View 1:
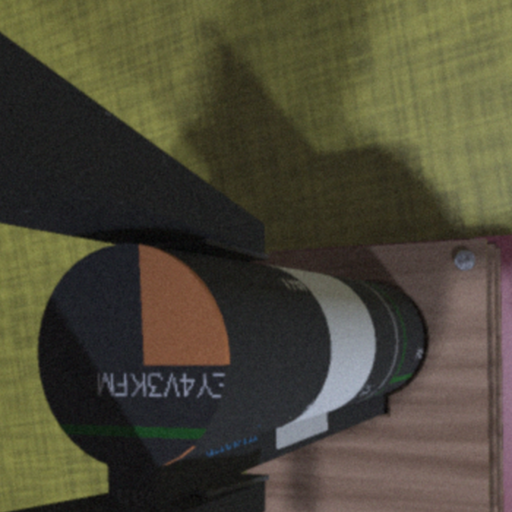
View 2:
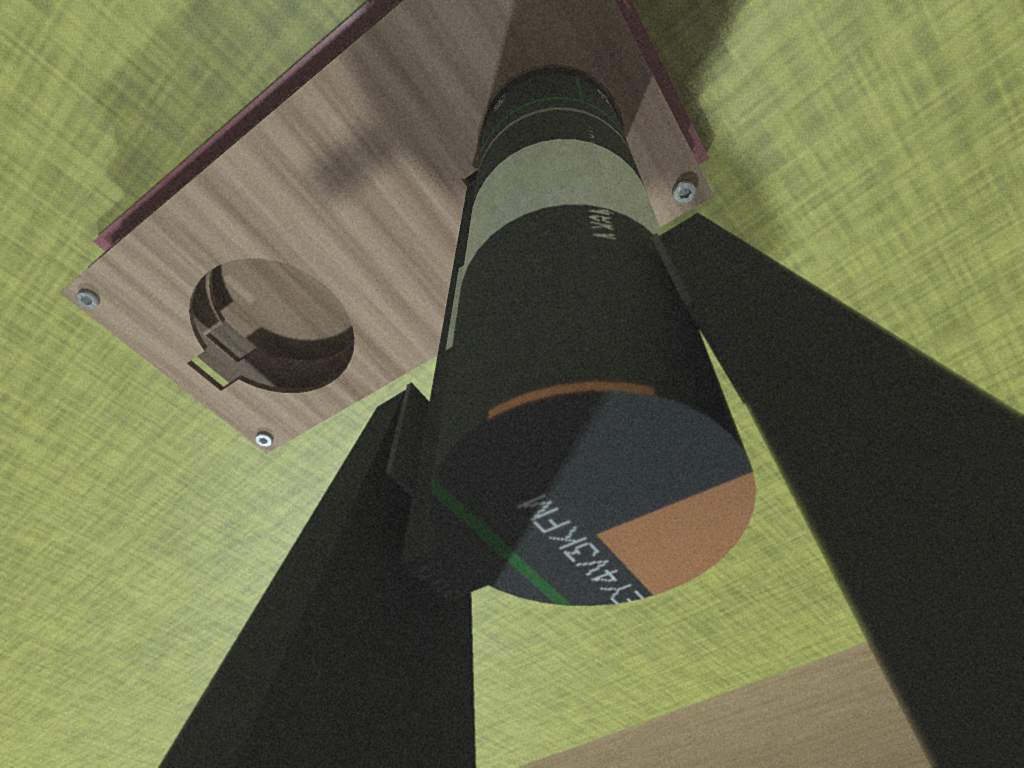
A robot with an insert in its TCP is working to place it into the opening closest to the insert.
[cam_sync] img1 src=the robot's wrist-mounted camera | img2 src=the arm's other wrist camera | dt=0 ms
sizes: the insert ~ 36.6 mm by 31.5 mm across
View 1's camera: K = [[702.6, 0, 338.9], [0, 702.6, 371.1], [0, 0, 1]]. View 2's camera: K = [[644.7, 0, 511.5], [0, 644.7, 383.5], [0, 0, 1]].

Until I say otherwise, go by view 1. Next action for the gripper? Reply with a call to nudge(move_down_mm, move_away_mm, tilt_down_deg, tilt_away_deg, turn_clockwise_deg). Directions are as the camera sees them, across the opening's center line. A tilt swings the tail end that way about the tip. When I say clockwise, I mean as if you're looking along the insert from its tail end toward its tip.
nudge(0.1, 0.2, 0, 0, 0)
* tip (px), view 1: (368, 339)
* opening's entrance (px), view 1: (371, 339)
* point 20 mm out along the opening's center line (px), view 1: (346, 341)
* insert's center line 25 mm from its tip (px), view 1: (336, 341)
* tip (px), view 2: (551, 148)
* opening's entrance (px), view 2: (550, 144)
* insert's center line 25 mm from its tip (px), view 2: (556, 192)
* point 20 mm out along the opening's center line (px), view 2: (554, 177)
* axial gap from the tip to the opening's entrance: 2.8 mm
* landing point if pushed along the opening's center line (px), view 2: (551, 144)
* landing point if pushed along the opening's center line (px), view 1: (371, 338)
